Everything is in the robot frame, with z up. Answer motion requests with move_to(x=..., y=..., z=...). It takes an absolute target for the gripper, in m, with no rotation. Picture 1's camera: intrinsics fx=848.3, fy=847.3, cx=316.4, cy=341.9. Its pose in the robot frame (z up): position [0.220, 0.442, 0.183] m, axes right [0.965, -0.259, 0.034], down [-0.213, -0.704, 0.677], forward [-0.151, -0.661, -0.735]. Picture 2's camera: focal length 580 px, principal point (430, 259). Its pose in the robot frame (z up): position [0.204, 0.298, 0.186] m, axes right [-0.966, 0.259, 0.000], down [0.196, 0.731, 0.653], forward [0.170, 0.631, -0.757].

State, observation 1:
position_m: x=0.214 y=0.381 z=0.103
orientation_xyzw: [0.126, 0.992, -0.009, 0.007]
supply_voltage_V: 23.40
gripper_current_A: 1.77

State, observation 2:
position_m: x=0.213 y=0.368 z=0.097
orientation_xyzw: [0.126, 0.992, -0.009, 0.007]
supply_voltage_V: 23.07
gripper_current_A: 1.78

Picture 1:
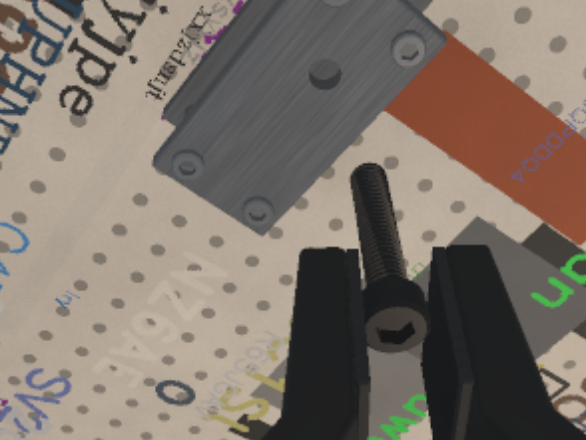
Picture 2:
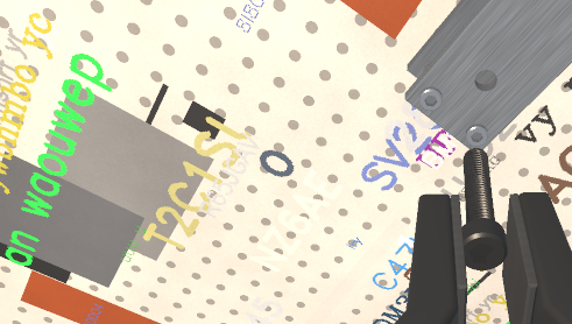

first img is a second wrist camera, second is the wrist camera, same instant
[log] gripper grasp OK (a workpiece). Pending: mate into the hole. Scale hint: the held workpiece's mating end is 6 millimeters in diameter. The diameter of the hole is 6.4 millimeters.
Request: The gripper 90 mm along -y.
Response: move_to(x=0.213, y=0.278, z=0.097)

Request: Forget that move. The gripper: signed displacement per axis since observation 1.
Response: x=-0.001 y=-0.013 z=-0.006

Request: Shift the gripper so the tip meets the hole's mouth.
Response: move_to(x=0.208, y=0.368, z=0.057)
